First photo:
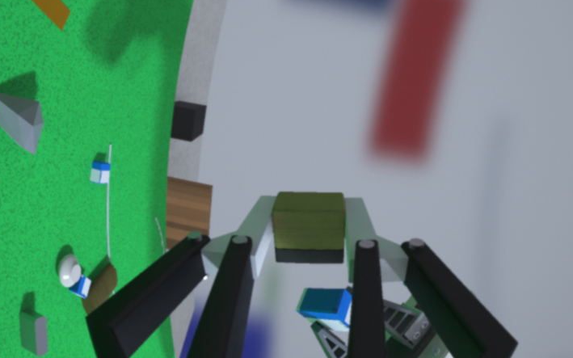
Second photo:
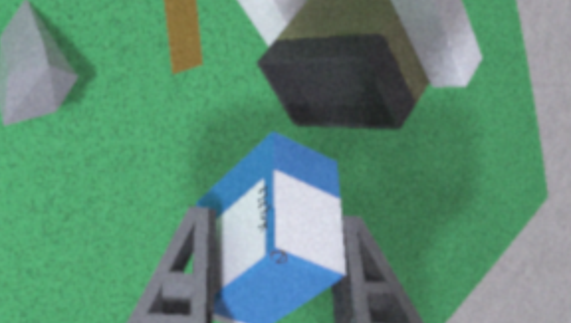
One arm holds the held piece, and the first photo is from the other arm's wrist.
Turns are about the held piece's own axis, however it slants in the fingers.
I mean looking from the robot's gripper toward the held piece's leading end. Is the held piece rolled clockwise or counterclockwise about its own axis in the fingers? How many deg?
29.9° clockwise

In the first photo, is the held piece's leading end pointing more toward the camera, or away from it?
Toward

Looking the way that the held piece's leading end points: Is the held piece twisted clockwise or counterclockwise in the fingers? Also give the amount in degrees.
29.9° clockwise
